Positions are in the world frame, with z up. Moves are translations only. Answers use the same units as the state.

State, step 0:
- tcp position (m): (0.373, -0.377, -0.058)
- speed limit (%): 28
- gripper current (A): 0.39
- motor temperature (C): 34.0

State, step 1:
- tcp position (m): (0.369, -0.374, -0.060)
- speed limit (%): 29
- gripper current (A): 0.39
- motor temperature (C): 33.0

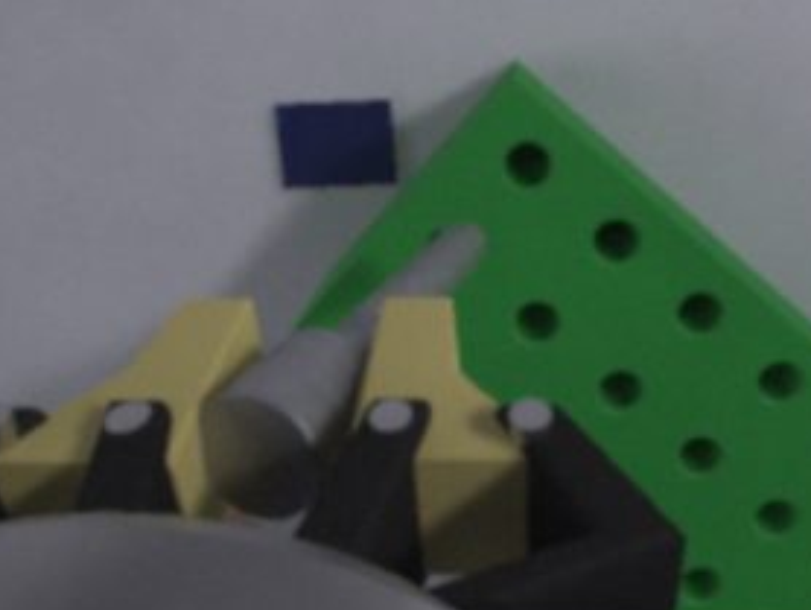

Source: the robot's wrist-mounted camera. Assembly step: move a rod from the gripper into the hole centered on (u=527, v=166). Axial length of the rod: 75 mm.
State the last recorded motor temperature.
33.0 C
